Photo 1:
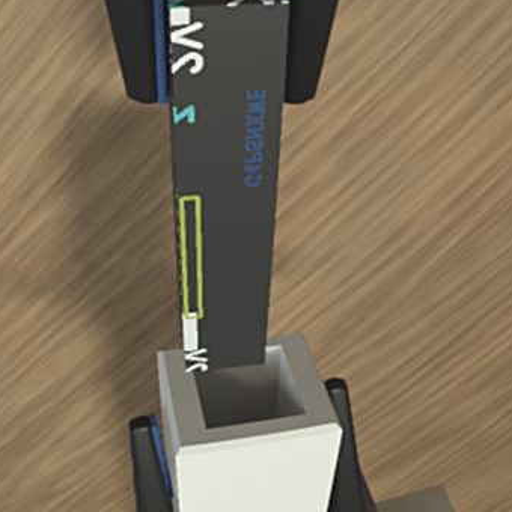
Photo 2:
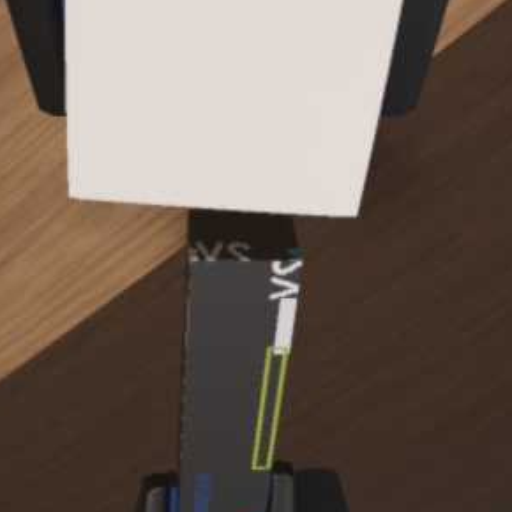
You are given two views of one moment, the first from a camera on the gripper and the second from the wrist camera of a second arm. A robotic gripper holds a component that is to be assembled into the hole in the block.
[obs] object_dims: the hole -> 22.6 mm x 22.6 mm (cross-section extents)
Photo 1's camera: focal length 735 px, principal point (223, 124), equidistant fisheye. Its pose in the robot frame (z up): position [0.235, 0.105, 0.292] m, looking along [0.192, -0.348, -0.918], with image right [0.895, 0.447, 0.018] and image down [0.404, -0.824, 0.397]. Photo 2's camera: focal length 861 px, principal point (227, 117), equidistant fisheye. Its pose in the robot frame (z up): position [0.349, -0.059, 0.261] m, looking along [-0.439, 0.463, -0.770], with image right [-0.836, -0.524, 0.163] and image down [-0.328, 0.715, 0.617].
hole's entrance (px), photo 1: (245, 385)
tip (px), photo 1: (220, 338)
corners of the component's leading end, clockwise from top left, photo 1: (178, 313), (252, 306), (264, 364), (186, 372)
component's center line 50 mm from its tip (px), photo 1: (221, 153)
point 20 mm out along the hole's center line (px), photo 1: (248, 323)
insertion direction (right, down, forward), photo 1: [0.00, 0.88, 0.47]
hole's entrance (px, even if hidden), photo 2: (212, 141)
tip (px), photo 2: (242, 228)
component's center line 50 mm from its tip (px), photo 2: (223, 443)
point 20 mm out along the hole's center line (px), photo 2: (203, 244)
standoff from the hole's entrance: 16.3 mm
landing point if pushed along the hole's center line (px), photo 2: (253, 142)
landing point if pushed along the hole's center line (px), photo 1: (220, 387)
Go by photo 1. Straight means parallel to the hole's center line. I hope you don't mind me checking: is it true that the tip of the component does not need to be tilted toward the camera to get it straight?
No
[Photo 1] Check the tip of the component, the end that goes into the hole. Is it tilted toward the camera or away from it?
Away from it
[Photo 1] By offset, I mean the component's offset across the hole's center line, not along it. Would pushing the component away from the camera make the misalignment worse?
No
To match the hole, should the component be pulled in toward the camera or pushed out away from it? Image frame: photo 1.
Pushed out
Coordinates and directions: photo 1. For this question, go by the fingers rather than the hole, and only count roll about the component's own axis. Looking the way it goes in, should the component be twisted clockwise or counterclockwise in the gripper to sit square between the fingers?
It should be twisted clockwise in the gripper.
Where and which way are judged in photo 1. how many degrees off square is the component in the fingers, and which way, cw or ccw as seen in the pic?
8° ccw
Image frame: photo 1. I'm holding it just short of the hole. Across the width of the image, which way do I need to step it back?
To the right.
